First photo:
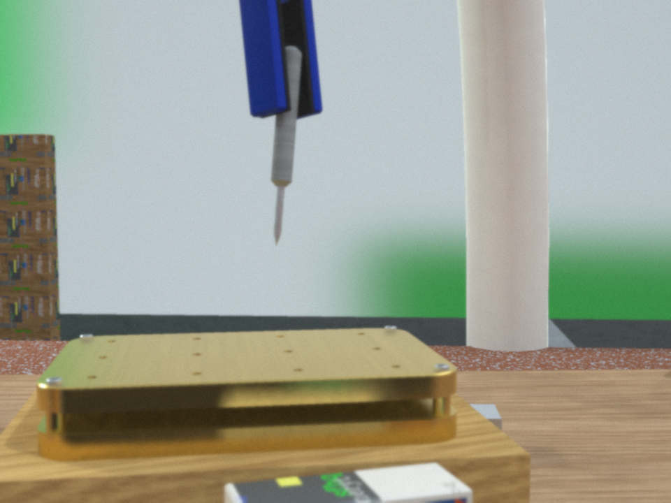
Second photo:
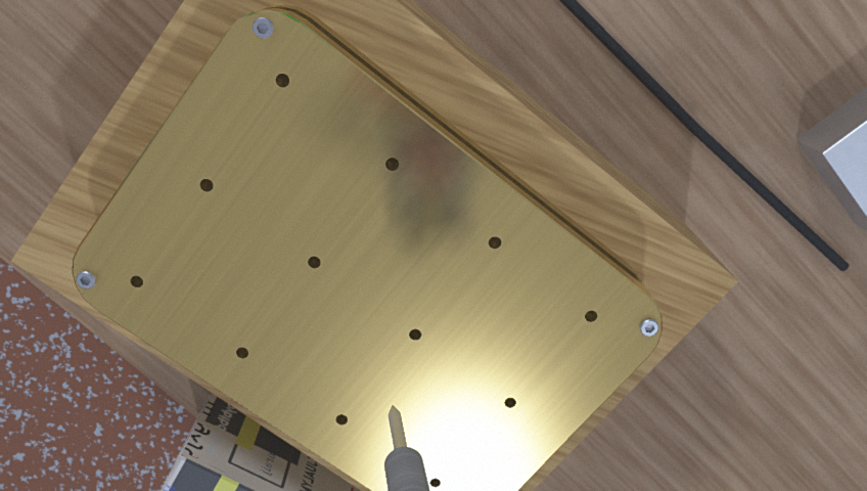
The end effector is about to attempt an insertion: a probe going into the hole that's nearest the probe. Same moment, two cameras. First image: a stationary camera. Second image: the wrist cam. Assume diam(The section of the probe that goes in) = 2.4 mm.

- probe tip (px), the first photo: (276, 245)
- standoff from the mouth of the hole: 0.033 m
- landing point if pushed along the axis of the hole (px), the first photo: (277, 352)
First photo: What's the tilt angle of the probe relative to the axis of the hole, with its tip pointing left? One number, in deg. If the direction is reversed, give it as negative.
5
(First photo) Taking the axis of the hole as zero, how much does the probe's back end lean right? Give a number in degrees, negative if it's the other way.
5
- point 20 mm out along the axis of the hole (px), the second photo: (413, 377)
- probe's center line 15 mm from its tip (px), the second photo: (400, 449)
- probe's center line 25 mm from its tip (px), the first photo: (282, 163)
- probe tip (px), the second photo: (392, 405)
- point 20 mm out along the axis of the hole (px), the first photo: (287, 287)
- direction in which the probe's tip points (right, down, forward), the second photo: [-0.14, -0.30, 0.94]
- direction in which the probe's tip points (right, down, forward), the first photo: [-0.07, 1.00, -0.04]
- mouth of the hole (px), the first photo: (288, 351)
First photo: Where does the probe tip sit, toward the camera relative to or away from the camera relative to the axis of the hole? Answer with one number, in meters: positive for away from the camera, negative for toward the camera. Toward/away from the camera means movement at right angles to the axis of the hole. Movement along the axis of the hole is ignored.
-0.002
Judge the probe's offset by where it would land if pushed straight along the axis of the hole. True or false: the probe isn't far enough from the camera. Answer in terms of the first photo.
True
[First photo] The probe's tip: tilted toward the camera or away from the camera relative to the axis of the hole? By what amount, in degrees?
toward, 7°
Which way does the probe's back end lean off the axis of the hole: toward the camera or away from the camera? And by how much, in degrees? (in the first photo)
away, 7°
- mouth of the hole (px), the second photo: (415, 334)
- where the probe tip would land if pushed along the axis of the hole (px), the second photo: (399, 329)
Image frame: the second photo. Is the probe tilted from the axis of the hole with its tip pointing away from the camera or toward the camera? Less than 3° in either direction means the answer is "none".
none
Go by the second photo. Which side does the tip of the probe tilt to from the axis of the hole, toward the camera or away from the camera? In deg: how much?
away, 2°
